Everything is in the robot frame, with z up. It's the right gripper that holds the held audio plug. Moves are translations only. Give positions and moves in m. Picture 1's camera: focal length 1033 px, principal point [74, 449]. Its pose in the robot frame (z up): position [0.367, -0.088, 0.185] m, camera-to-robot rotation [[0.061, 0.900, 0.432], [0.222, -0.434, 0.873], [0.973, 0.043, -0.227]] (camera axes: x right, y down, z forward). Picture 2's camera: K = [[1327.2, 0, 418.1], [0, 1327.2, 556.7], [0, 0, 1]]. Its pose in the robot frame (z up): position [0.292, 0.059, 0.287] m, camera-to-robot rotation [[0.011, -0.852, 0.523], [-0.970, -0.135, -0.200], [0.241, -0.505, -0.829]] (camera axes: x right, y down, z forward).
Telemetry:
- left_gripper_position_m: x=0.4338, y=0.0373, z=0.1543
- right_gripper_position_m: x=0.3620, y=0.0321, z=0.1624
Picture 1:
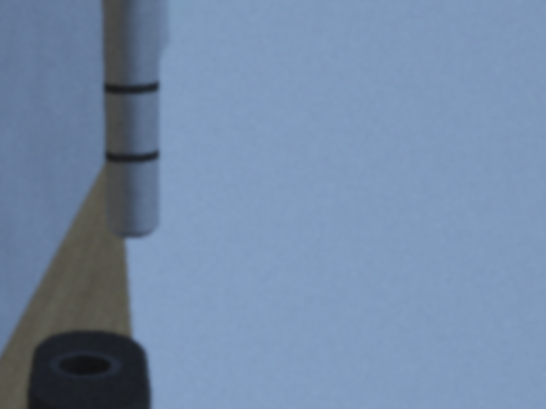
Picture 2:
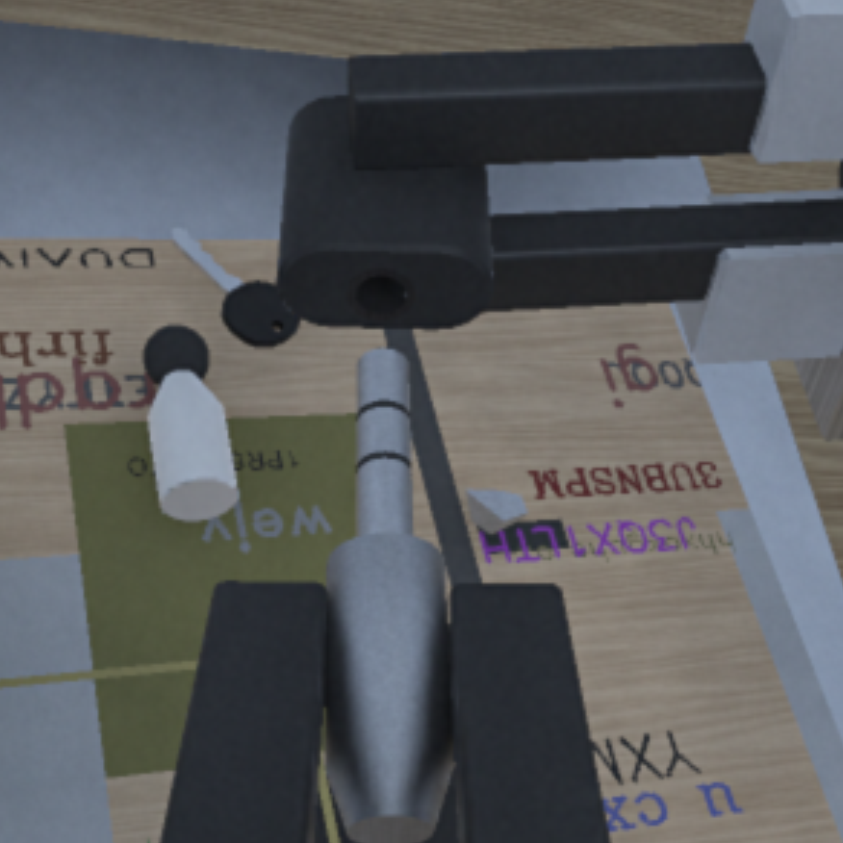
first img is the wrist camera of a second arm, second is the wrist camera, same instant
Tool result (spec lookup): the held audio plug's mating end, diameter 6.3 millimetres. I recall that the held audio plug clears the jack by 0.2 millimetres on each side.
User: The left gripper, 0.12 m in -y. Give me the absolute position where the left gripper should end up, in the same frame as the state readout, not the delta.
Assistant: x=0.4338, y=-0.0827, z=0.1543
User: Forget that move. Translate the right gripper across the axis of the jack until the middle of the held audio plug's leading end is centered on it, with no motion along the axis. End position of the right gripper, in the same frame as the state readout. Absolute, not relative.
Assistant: x=0.3616, y=0.0313, z=0.1569
